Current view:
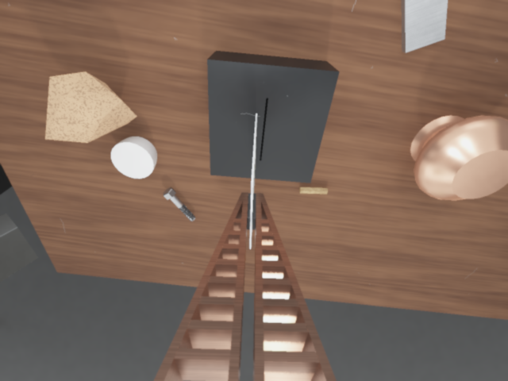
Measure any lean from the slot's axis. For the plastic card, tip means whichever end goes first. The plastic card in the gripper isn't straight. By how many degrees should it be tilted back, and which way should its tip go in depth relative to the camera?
2.8°, tip away from the camera
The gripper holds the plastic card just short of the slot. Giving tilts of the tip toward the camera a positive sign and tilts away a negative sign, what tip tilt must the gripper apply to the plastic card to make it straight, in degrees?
-2.8°
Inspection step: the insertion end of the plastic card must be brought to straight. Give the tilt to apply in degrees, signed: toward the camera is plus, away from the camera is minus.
-2.8°
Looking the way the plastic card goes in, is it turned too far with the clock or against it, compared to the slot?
Against it
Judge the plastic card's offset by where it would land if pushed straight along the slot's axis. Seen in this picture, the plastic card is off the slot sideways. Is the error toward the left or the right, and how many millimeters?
Toward the left, 6.6 mm
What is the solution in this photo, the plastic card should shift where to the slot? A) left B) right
B
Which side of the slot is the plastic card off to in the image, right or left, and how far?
Left, 6.6 mm
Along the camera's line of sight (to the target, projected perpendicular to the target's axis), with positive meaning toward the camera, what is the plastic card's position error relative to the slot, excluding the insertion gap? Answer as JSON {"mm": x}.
{"mm": -9.2}
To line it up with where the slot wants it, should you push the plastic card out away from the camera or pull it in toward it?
Pull in
